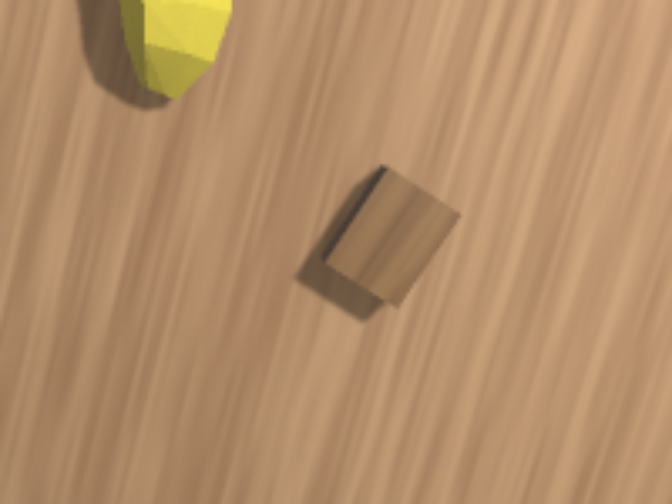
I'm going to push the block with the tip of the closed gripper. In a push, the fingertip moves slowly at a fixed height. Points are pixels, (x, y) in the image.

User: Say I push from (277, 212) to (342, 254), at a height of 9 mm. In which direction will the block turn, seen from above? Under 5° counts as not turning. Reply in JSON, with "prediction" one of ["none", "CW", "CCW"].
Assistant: {"prediction": "CCW"}
